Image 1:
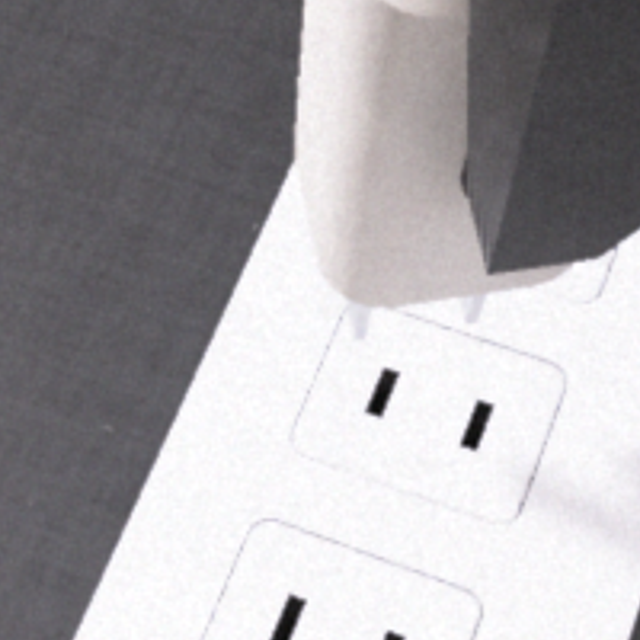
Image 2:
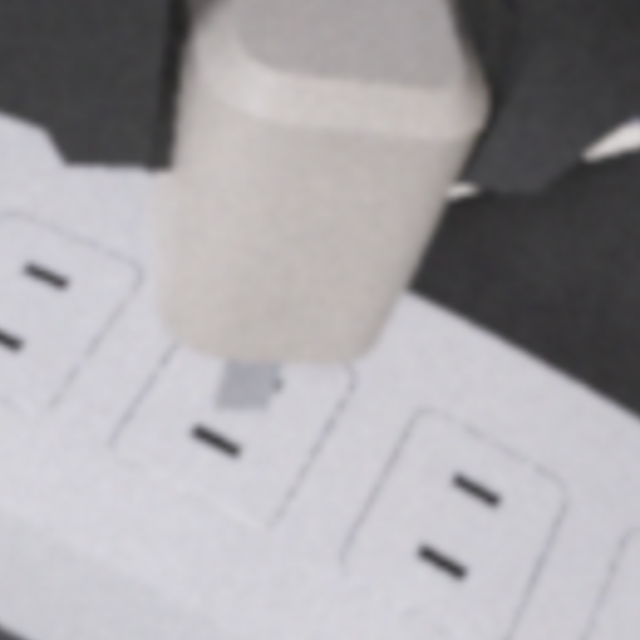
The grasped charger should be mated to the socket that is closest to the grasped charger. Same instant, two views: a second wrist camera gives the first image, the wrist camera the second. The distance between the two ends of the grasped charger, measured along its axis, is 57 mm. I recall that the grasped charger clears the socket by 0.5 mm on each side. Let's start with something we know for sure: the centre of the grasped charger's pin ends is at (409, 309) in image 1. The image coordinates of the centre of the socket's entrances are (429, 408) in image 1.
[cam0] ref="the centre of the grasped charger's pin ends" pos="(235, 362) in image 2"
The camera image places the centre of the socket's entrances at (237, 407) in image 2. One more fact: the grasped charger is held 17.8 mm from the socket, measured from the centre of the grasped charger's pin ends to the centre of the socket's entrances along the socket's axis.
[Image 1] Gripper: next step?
Swing the grasped charger's tail end 3 degrees away from the camera, pivoting on its leading end. Twist it 31 degrees clockwise, as seen from its tail end. Move the grasped charger 6 mm right. Then guide it straight in.

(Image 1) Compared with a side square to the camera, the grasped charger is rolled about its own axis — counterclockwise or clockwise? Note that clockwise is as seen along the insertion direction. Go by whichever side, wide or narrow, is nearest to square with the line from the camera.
Counterclockwise

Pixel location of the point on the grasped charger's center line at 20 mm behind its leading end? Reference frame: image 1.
(439, 190)

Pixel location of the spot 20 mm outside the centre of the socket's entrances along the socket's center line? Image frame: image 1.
(461, 313)

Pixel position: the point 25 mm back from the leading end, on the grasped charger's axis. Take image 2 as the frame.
(274, 232)

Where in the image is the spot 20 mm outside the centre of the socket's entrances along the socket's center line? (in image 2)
(257, 320)

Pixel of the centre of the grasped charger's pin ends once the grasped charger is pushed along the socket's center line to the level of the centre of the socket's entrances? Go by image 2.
(219, 437)

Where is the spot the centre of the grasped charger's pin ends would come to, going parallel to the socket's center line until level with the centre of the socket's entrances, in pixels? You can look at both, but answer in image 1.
(387, 394)
